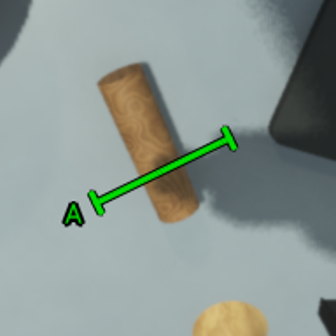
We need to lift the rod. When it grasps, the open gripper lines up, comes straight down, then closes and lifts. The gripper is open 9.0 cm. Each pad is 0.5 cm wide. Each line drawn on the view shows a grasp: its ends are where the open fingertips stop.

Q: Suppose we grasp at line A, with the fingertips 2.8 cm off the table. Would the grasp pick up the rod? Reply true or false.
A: false
